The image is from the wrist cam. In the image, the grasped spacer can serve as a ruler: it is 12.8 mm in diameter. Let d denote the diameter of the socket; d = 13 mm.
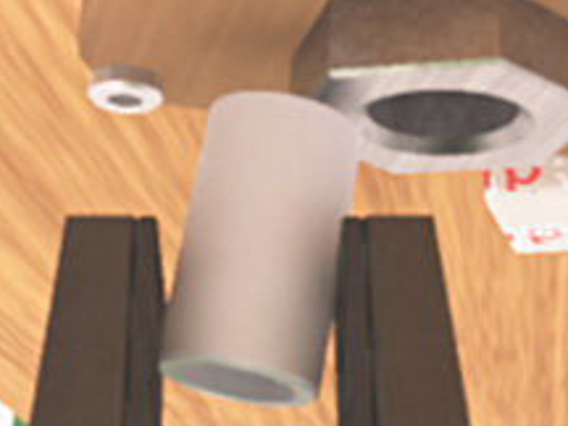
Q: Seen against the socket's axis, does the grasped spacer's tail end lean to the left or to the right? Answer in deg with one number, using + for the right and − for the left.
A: -8

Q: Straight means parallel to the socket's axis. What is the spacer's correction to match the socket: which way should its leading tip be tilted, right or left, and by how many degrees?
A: Left, 8 degrees

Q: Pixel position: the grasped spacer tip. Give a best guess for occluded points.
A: (285, 125)

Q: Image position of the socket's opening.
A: (442, 124)

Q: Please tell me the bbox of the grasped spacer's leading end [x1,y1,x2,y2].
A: [210, 91, 360, 157]

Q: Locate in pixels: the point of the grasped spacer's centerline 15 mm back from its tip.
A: (251, 304)

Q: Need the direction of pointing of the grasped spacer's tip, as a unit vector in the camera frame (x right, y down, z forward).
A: [0.19, -0.82, 0.54]

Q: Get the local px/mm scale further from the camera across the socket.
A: 4.4

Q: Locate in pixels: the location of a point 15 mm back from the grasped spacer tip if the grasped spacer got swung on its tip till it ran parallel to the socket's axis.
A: (278, 308)

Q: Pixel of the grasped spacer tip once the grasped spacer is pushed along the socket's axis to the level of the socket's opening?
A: (285, 113)
